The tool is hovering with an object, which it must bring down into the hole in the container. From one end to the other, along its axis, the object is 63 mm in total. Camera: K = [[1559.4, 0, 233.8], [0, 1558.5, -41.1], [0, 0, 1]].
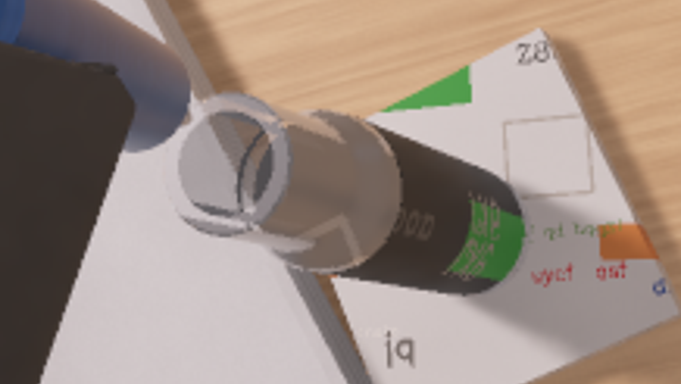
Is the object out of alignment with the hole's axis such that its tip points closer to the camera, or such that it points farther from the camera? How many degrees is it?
farther, 13.0°
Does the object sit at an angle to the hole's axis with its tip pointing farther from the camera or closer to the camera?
farther
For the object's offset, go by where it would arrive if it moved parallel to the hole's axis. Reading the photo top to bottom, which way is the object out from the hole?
Toward the top
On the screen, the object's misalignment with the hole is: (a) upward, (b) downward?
(a) upward
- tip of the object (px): x=184, y=117
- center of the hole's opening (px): x=225, y=163
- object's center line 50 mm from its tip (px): x=14, y=36
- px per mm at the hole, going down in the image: 9.1
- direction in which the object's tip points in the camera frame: [0.22, 0.22, 0.95]
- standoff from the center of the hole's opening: 11.0 mm
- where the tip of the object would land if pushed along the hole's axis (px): x=230, y=132
